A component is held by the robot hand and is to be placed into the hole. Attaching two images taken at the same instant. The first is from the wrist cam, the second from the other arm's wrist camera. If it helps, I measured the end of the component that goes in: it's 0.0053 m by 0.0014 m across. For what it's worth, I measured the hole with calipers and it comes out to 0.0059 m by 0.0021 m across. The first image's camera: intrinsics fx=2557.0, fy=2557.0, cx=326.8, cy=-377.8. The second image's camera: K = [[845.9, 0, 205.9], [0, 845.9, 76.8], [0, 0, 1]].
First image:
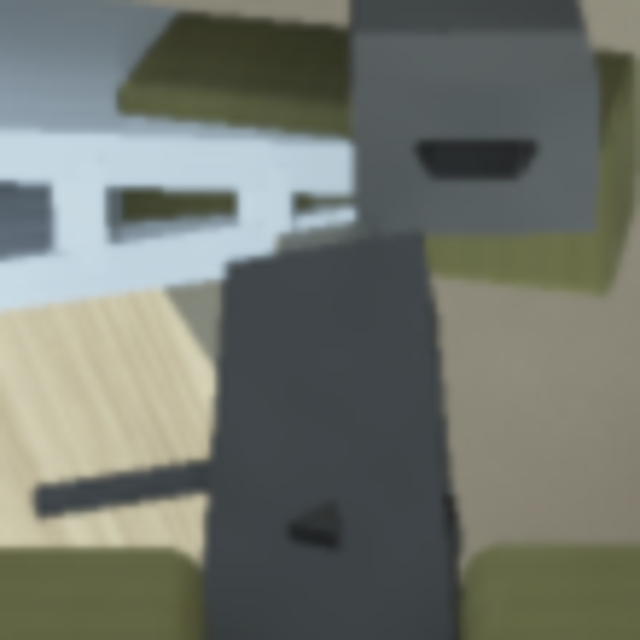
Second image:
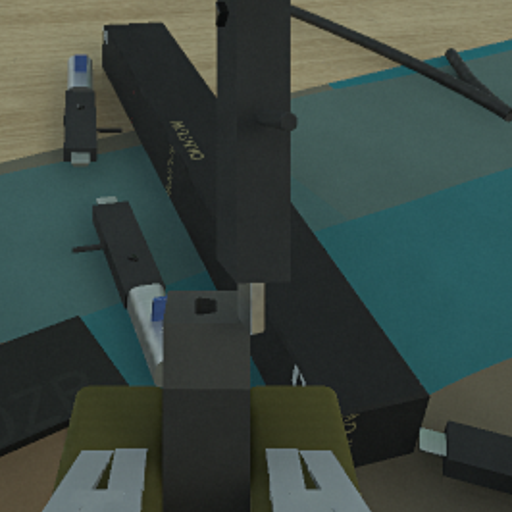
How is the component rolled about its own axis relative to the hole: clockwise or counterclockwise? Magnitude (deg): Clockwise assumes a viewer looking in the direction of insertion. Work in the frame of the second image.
Counterclockwise, 10°

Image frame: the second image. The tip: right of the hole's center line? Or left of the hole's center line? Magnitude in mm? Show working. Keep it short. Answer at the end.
Tip at (251, 325), hole at (206, 305)
Gap along the axis ≈ 0.2 mm
Pushed straight in, it lands at (251, 327)
Its miss has a component of 45.2 px right
Scale that way ≈ 10.86 px/mm
Offset = 45.2 / 10.86 = 4.2 mm
Answer: Right, 4.2 mm

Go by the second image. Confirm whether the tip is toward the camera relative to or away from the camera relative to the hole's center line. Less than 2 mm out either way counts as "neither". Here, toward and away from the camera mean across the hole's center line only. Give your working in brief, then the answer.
The second image: tip at (251, 325), hole at (206, 305)
The first image: tip at (331, 237), hole at (476, 159)
Let g be the gap along the axis, d the offset away from the second image's camera, and s the offset to the right in the second image
s ≈ 4.2 mm
In the second image it looks -1.7 mm out along the axis: 0.96 g + 0.26 d - 0.01 s = -1.7
In the first image it looks -7.4 mm across the axis (right is positive): 0.99 d - 0.15 s = -7.4
Solving: g = 0.1 mm, d = -6.8 mm
Answer: Toward
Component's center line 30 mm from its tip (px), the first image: (333, 631)
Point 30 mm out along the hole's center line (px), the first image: (524, 532)
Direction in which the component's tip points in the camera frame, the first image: [0.00, -0.25, 0.97]
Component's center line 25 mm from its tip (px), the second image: (251, 41)
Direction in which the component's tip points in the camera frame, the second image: [0.00, 1.00, 0.00]
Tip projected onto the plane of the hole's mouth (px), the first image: (331, 236)
